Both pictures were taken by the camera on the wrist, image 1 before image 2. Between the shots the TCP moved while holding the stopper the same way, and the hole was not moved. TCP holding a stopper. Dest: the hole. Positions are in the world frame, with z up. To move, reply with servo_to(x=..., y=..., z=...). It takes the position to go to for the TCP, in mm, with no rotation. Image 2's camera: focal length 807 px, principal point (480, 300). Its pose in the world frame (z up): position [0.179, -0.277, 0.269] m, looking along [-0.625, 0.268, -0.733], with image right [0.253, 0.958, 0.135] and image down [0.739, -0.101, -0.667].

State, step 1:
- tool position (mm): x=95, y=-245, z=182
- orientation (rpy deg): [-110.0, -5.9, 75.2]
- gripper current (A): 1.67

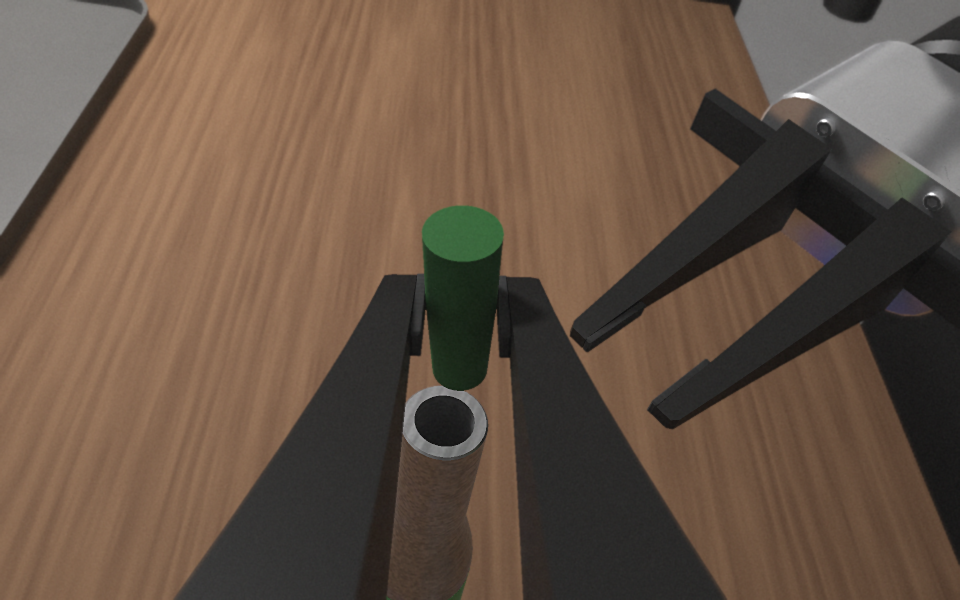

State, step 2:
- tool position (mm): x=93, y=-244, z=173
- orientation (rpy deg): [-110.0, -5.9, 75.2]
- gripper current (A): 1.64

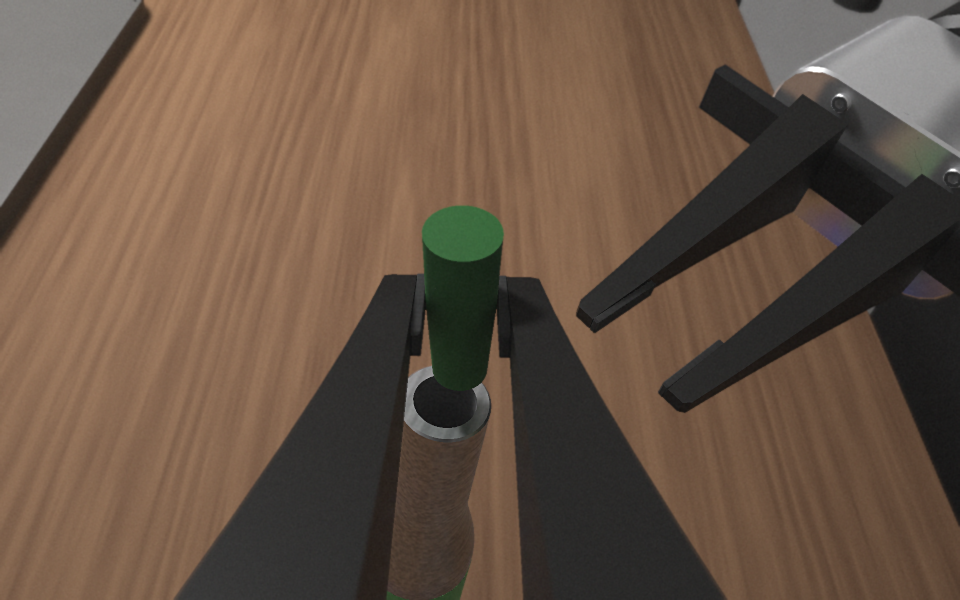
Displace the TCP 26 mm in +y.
servo_to(x=93, y=-218, z=173)
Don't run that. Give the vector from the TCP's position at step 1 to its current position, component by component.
x=-2, y=1, z=-9
